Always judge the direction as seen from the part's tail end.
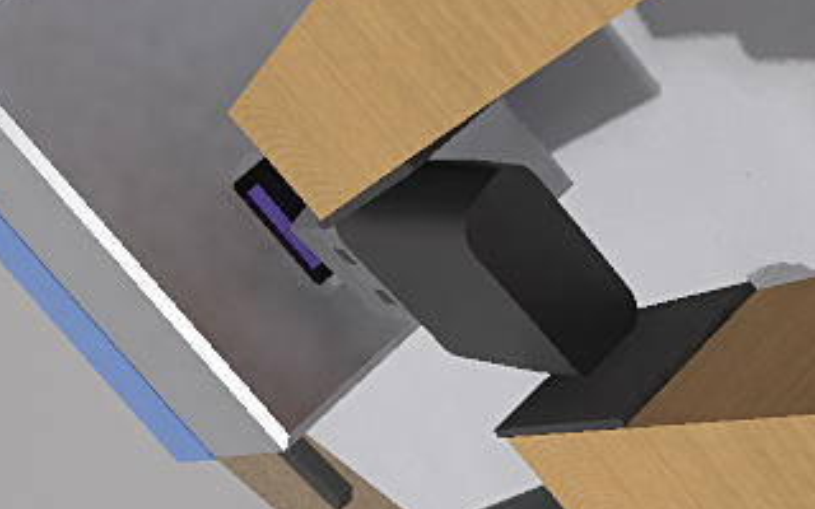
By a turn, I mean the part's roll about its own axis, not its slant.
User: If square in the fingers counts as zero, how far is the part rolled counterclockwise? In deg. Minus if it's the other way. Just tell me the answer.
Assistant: 10
